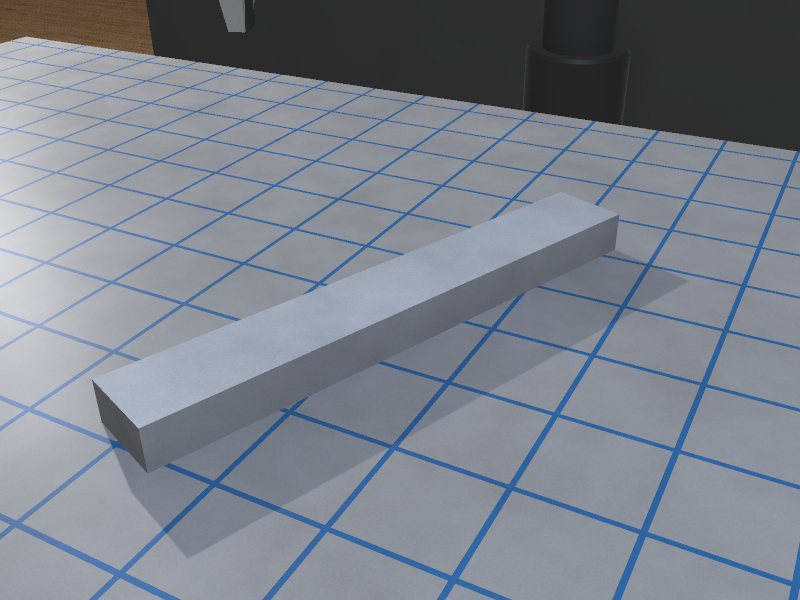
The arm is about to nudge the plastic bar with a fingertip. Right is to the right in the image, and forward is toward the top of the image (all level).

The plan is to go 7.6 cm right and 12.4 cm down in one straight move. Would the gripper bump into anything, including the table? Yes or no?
Yes
